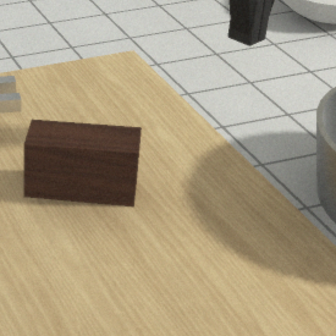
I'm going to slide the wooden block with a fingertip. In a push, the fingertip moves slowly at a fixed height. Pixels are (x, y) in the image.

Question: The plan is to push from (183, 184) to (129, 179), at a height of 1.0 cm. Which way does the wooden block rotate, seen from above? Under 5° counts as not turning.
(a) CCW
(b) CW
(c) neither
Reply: c

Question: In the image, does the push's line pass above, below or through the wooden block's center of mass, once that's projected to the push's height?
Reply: Through it

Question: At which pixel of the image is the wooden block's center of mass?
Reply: (82, 162)

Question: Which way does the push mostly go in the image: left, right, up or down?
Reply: left
